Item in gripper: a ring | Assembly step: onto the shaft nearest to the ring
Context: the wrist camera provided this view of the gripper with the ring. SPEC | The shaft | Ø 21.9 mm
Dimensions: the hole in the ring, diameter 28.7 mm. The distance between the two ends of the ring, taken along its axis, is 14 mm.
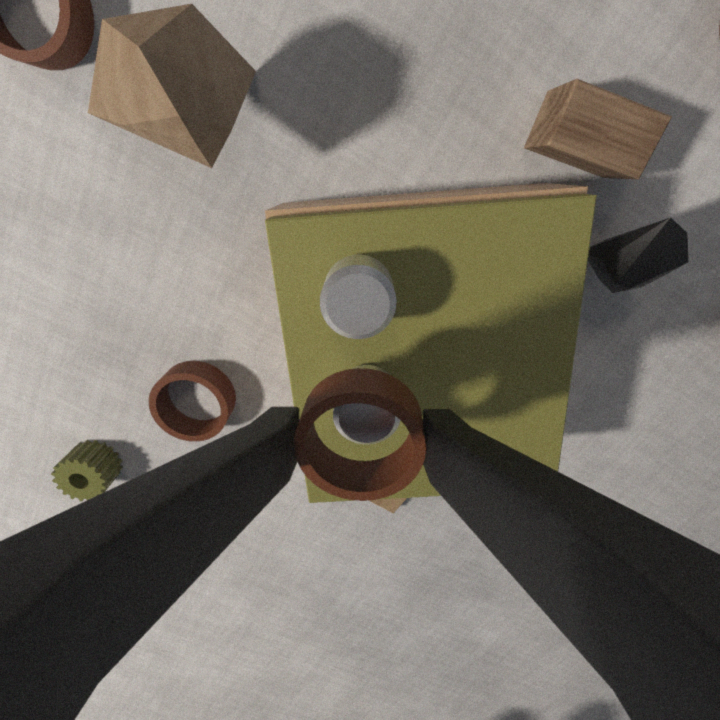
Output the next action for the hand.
Swing the ring's tail end 3 deg right, pivoting on its leading end. Move the ring 4.5 mm to the far side. Then push it straight on.
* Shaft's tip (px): (366, 419)
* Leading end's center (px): (362, 421)
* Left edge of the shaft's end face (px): (338, 419)
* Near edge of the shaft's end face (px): (367, 394)
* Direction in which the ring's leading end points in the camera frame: [0.05, -0.43, 0.90]
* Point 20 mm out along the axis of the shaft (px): (367, 457)
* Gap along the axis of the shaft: 8.6 mm
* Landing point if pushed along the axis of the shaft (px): (362, 406)
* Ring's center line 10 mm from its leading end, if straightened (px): (362, 440)
